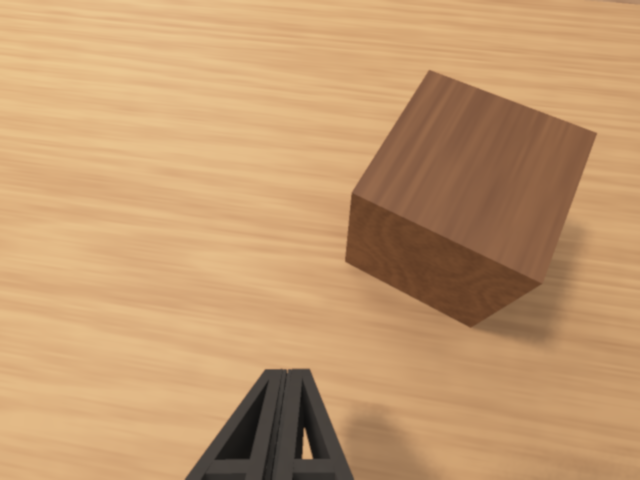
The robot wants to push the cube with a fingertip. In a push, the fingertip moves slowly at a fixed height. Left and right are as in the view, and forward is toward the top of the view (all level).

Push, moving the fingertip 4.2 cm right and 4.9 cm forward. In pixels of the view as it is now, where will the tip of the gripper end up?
(437, 214)

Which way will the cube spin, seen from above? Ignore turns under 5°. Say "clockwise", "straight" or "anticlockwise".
straight
